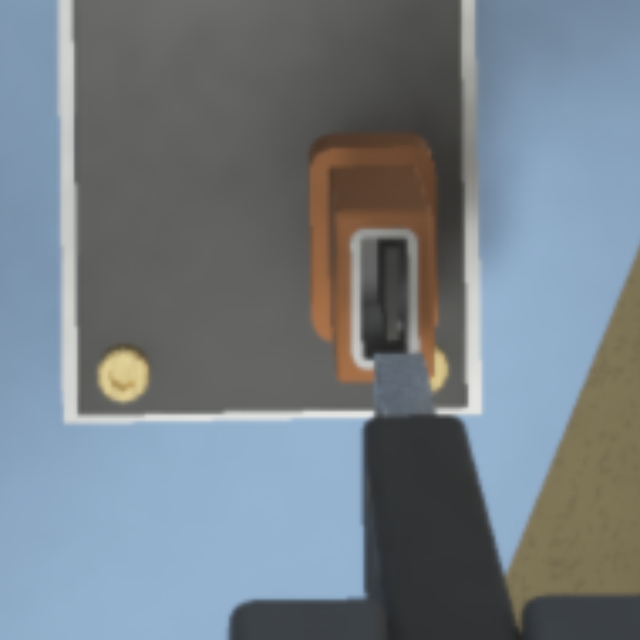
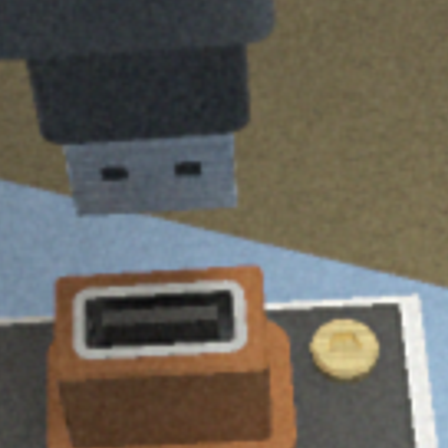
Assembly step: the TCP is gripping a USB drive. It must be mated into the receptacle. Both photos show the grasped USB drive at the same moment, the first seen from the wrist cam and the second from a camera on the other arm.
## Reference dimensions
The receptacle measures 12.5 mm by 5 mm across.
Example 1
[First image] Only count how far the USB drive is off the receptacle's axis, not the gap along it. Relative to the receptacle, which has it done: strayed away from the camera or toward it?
away

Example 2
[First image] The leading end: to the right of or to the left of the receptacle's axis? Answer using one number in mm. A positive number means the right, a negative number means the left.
-0.9

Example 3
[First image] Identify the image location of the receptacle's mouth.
(384, 298)

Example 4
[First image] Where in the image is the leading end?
(399, 420)

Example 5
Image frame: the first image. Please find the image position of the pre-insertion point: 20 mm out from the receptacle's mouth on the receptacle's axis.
(406, 403)

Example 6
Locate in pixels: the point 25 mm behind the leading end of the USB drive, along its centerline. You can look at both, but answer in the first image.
(434, 617)

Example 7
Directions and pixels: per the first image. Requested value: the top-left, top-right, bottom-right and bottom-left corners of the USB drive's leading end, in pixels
(373, 352), (423, 351), (426, 488), (375, 489)

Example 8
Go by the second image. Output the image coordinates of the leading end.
(155, 188)

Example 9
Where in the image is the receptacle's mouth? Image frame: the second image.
(159, 319)

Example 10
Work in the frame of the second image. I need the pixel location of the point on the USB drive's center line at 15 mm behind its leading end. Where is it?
(140, 69)

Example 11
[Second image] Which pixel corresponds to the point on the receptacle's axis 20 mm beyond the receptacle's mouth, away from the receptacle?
(141, 186)

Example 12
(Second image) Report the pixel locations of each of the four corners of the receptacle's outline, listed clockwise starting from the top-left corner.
(84, 298), (233, 289), (236, 342), (84, 350)

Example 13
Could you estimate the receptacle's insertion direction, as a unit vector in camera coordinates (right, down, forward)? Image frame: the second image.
[0.15, 0.56, 0.82]

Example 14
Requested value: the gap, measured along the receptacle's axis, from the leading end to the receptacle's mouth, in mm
20.7 mm

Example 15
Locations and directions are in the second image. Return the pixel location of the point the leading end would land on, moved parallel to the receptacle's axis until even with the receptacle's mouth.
(172, 326)

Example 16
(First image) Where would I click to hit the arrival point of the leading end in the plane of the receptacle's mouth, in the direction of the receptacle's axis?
(378, 309)
